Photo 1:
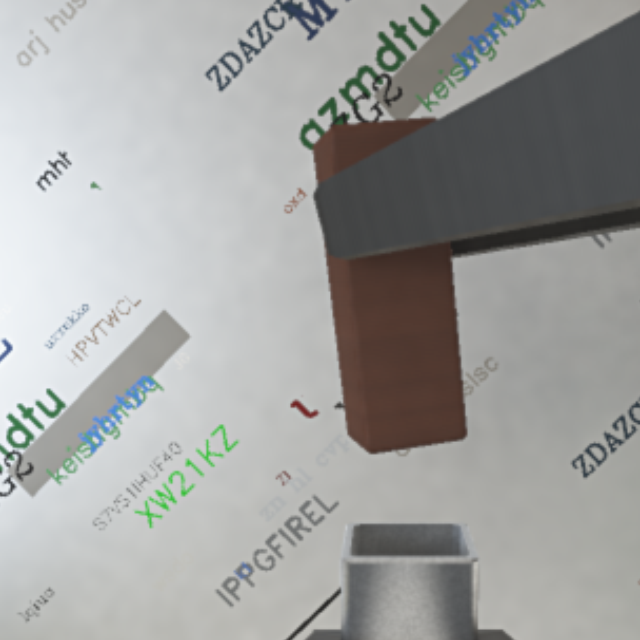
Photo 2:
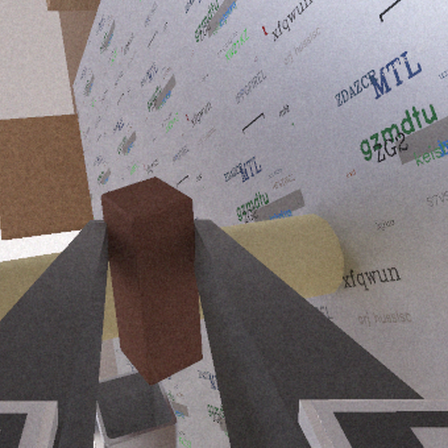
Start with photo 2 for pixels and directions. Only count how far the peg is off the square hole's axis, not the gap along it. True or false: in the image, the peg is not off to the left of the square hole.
True
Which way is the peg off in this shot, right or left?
It's off to the right.
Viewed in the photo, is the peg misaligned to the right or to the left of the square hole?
Right
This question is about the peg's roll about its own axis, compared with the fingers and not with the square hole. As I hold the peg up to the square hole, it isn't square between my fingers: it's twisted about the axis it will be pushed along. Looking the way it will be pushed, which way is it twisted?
Counterclockwise
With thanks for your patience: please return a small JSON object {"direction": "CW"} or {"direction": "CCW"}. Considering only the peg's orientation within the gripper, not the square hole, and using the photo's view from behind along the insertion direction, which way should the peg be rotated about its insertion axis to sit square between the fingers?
{"direction": "CW"}
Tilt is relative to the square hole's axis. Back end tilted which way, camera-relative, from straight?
Away from the camera.
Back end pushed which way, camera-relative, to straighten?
Toward the camera.
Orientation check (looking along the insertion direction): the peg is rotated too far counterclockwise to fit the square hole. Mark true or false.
True
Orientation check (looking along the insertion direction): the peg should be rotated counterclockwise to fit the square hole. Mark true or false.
False
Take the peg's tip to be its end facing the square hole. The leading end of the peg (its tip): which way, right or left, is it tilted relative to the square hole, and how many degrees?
Right, 3°
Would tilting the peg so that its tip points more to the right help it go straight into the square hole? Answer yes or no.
no
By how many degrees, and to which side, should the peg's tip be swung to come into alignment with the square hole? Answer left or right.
3 degrees, left
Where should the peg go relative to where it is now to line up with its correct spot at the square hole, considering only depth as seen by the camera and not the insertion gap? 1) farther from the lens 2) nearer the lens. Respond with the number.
2
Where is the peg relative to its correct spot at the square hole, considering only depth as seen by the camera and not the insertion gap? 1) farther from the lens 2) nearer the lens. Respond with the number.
1
